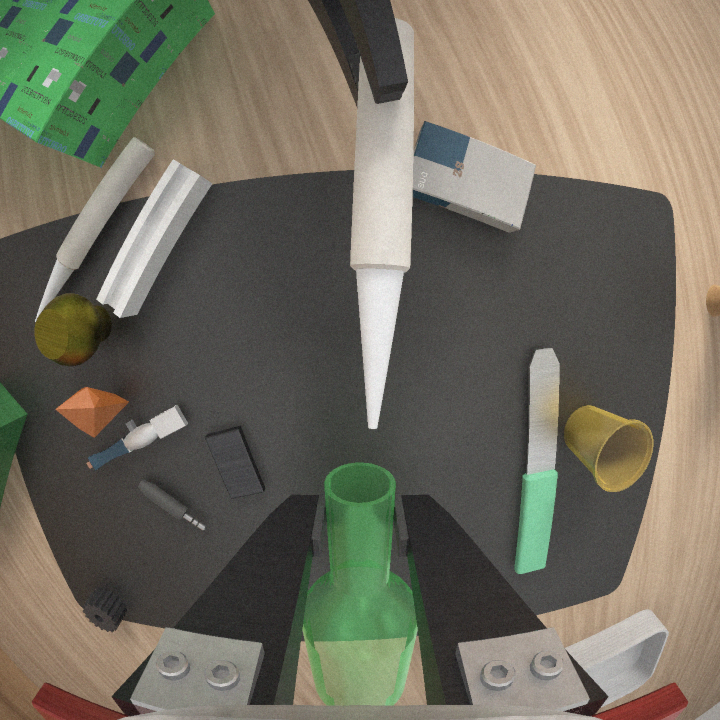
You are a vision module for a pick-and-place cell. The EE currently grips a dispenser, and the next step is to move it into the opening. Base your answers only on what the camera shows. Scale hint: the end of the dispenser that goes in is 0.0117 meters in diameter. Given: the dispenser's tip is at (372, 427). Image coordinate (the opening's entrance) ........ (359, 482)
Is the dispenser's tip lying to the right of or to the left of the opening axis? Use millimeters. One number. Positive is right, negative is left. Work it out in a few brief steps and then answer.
Leading end at (372, 427), opening at (359, 482)
Gap along the axis ≈ 16.7 mm
Pushed straight in, it lands at (371, 478)
Its miss has a component of 11.7 px right
Scale that way ≈ 3.63 px/mm
Offset = 11.7 / 3.63 = 3.2 mm
So: 3.2

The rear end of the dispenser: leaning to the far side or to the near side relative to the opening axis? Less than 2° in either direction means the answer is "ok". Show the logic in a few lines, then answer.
If it were straight, the dispenser would be seen about 60° from end-on
It's seen about 72° from end-on
Its rear end leans 72 - 60 = 12° to the far side, so its leading end points to the near side
So: far side

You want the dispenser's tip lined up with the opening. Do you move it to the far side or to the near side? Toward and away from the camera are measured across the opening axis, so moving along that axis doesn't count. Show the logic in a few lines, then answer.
Leading end at (372, 427), opening at (359, 482)
Gap along the axis ≈ 16.7 mm
Pushed straight in, it lands at (371, 478)
Its miss has a component of 4.3 px to the far side
Scale that way ≈ 2.21 px/mm
Offset = 4.3 / 2.21 = 1.9 mm
So: near side

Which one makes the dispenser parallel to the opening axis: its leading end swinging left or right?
right
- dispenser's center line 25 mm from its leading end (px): (377, 329)
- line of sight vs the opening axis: 51°
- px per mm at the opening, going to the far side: 2.2
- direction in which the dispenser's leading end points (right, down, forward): [-0.04, 0.99, 0.15]
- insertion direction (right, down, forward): [0.00, 0.94, 0.35]
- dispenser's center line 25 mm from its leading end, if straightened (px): (374, 333)
